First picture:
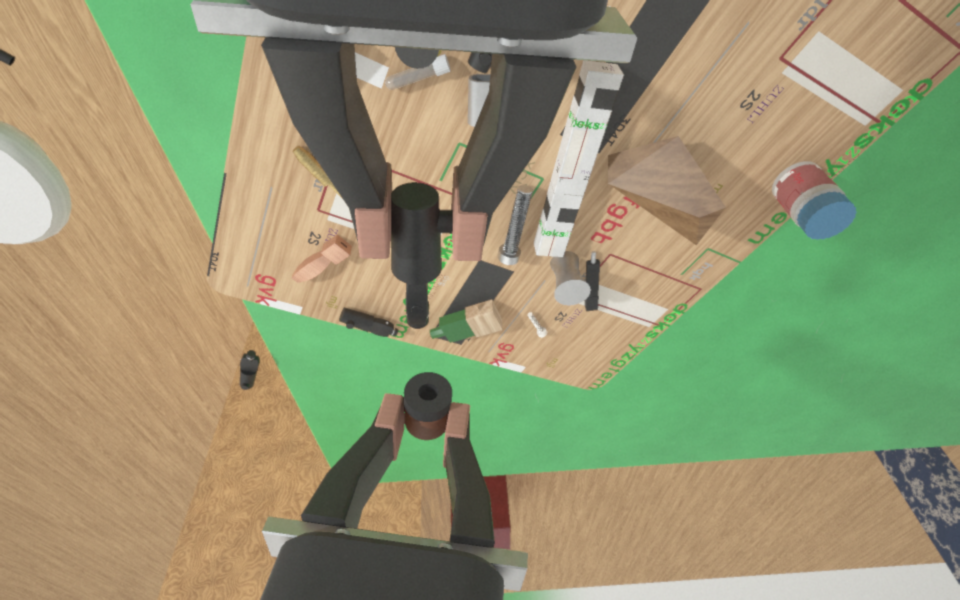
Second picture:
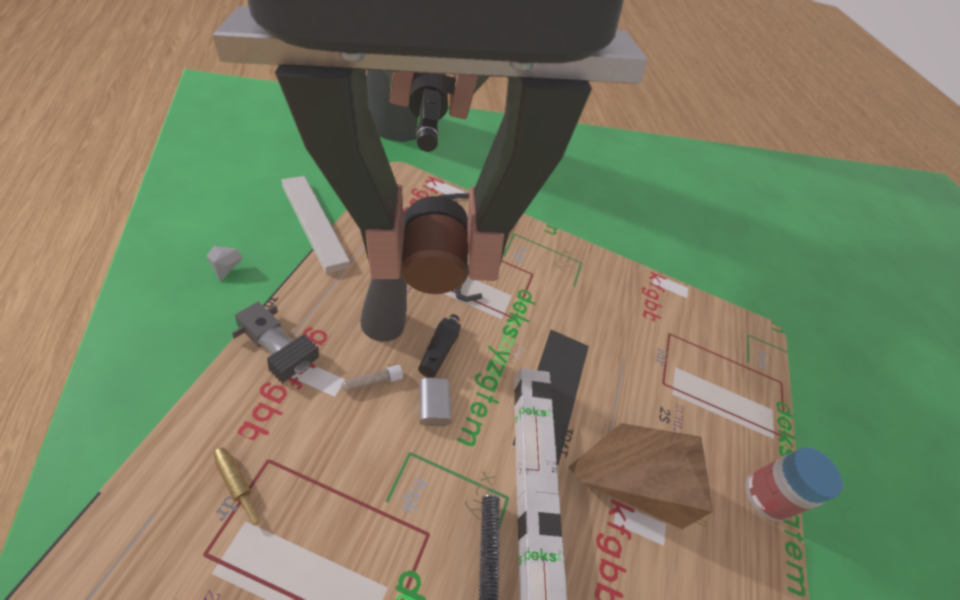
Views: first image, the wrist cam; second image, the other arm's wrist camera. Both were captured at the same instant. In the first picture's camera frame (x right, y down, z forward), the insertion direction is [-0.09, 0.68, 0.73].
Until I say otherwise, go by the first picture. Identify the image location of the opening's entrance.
[428, 392]

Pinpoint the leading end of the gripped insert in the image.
[417, 320]

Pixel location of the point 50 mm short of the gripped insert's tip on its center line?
[415, 208]

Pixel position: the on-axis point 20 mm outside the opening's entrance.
[429, 364]

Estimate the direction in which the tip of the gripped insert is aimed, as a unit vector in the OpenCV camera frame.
[-0.07, 0.69, 0.72]

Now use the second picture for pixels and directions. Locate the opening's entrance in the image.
[436, 219]

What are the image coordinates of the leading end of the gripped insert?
[427, 143]

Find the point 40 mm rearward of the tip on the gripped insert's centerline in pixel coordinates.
[429, 87]

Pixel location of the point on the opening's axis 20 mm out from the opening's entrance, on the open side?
[438, 180]

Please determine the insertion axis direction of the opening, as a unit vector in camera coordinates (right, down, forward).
[0.02, 0.80, -0.60]

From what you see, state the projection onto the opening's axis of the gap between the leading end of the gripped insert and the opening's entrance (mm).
43.1 mm

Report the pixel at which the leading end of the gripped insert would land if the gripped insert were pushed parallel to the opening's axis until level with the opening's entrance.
[421, 222]

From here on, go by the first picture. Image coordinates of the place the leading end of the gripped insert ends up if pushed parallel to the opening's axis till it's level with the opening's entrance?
[417, 386]

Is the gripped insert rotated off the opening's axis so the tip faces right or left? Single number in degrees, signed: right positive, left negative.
+1

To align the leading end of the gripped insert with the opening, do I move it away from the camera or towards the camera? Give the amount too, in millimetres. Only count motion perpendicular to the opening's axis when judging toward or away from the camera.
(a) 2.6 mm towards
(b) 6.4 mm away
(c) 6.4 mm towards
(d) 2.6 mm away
a

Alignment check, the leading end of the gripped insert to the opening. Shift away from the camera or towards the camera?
Towards

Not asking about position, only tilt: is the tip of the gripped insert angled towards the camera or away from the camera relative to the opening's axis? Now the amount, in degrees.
Towards, 1°

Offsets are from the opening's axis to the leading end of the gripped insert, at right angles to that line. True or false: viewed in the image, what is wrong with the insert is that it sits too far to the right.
False

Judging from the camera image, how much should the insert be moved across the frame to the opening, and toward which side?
4.7 mm toward the right
